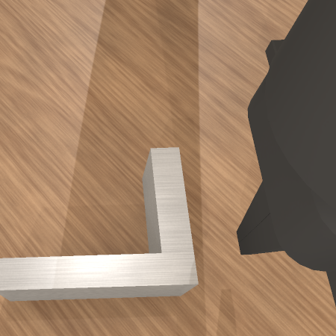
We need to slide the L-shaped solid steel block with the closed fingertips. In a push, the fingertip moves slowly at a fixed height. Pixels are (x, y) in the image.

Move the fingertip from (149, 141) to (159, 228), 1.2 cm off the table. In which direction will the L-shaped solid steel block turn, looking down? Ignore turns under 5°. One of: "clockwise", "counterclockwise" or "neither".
clockwise
